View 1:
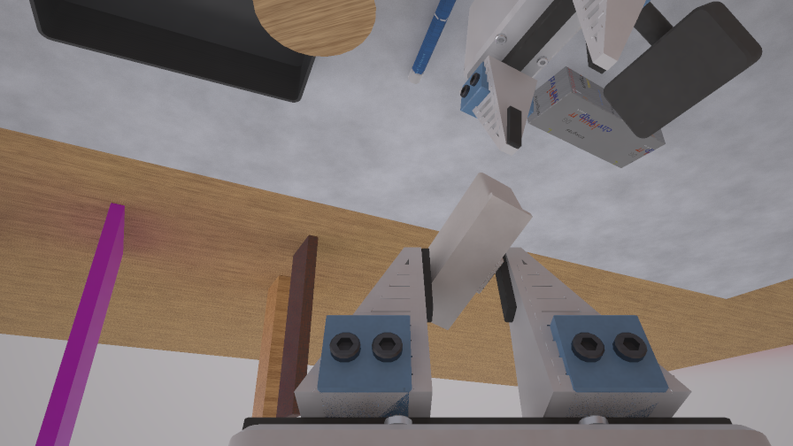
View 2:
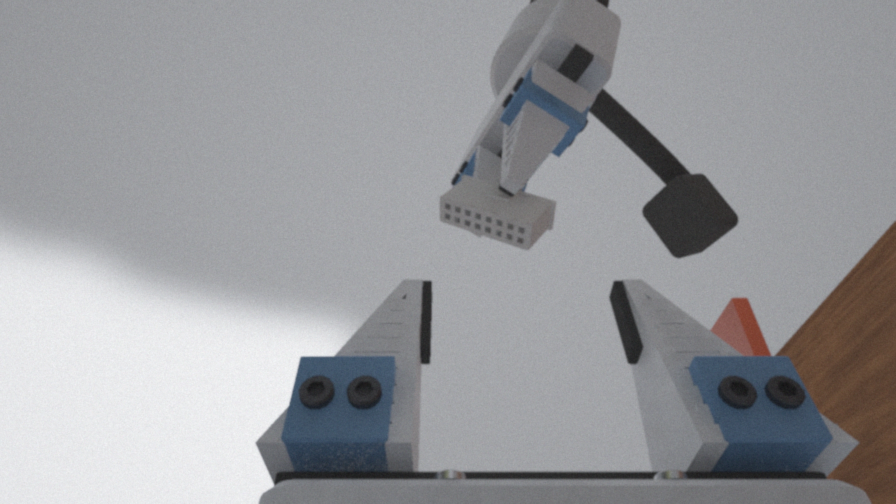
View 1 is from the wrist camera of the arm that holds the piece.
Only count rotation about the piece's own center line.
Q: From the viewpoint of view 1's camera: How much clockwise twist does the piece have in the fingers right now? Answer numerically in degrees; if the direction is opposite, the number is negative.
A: +29
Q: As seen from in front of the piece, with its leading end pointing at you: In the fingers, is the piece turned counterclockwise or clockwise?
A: Counterclockwise
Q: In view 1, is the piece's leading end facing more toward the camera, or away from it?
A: Away
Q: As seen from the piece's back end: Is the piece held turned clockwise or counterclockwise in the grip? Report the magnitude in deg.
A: Clockwise, 29 deg
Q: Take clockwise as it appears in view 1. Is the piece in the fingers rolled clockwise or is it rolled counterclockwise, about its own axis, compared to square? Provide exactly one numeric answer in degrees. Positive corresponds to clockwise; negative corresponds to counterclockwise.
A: +29
